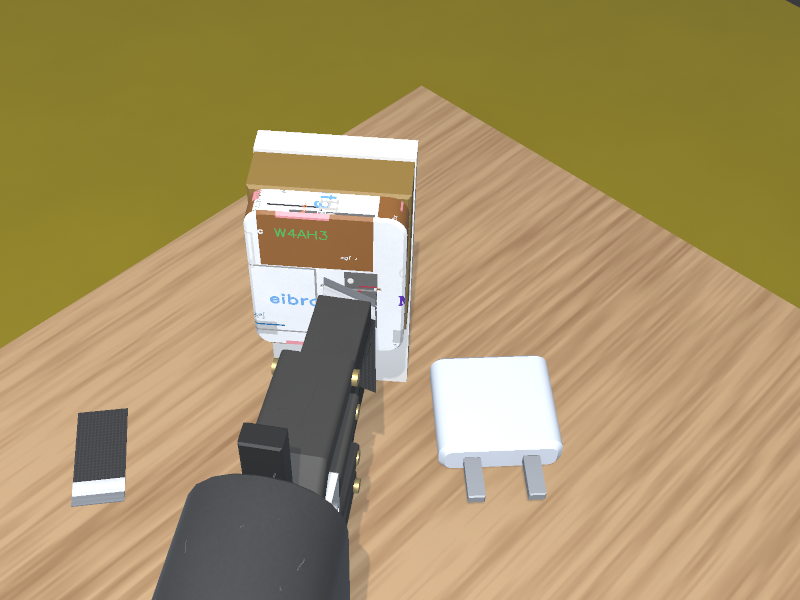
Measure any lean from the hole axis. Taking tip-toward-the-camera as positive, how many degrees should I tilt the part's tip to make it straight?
7.4 degrees

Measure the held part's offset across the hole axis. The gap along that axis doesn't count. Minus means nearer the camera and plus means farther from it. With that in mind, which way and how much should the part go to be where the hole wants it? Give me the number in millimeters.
+2.2 mm

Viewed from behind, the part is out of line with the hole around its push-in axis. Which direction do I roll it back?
Counterclockwise

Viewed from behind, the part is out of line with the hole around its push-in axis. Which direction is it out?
Clockwise

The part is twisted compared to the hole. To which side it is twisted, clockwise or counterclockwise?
Clockwise

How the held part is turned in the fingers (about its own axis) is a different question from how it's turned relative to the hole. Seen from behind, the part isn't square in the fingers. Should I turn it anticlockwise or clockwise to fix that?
anticlockwise

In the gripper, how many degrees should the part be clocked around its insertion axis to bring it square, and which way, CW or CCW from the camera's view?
30.5° CCW

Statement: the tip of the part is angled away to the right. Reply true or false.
false
